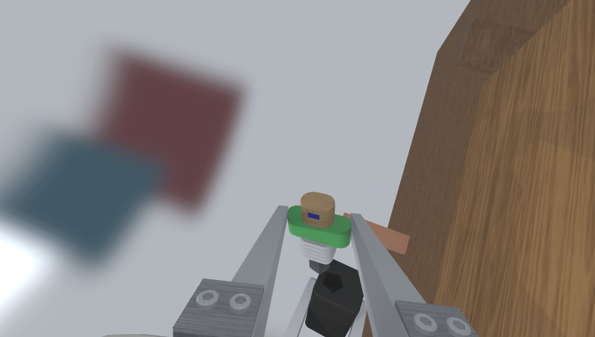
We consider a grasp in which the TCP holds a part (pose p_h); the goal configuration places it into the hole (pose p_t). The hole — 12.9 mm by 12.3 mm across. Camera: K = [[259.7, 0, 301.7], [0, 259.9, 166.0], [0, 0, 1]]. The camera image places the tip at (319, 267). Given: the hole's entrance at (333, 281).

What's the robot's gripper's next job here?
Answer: Tilt the part's back end 9° right, pivoting on its tip. Twist it 3° clockwise, as seen from its back end. Shift the part 10.5 mm right and 5.3 mm toward the camera. Then slide it straight in.
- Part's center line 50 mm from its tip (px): (317, 212)
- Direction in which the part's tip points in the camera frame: [0.06, 0.81, 0.58]
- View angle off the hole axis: 28°
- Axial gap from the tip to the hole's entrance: 0.9 mm
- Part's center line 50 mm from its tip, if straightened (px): (331, 218)
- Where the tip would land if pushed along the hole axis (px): (319, 268)
